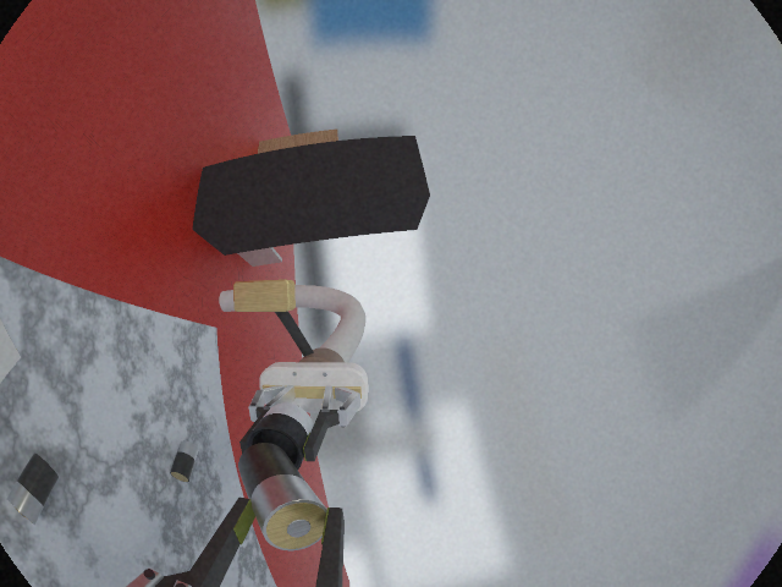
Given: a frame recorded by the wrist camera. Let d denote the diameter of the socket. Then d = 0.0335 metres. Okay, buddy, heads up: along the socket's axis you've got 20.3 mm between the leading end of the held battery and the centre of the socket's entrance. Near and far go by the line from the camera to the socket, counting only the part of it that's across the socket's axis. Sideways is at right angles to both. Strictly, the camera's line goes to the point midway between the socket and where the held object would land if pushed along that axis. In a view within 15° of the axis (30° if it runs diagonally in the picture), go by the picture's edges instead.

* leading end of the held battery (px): (264, 465)
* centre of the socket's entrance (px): (273, 452)
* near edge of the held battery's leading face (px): (272, 443)
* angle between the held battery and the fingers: 33°
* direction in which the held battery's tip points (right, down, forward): [-0.59, 0.02, 0.80]
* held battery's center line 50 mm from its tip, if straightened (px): (233, 517)
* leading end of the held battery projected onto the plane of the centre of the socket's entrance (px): (273, 449)

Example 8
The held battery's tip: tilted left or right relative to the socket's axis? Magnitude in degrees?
left, 26°

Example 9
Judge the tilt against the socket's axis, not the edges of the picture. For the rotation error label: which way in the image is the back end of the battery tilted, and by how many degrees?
Right, 26°

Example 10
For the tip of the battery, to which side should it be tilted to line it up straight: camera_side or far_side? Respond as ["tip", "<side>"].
["tip", "camera_side"]

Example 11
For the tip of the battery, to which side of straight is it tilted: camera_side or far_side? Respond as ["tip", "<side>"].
["tip", "far_side"]
